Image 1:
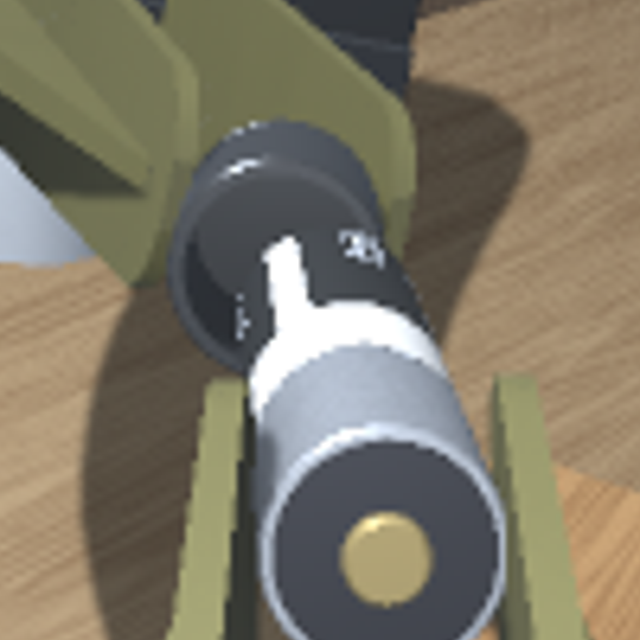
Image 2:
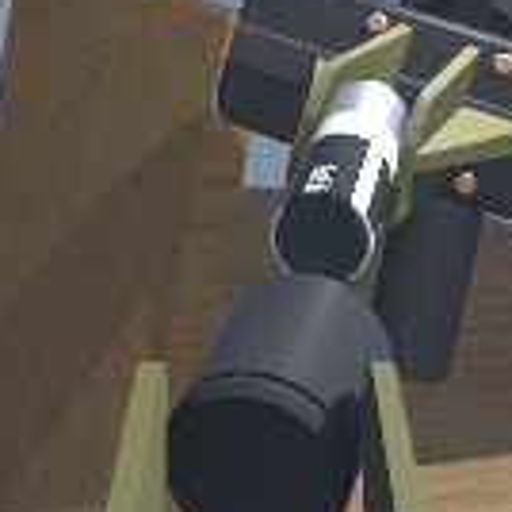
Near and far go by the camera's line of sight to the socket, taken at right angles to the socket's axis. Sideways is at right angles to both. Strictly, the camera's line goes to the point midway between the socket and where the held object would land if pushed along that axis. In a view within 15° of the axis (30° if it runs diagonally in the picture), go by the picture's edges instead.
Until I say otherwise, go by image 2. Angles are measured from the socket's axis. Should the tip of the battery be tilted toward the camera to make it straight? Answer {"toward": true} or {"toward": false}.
{"toward": false}
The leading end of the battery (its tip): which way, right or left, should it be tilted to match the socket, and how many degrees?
Left, 3°
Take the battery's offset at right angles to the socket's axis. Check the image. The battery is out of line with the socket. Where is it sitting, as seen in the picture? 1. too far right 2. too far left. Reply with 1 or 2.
2
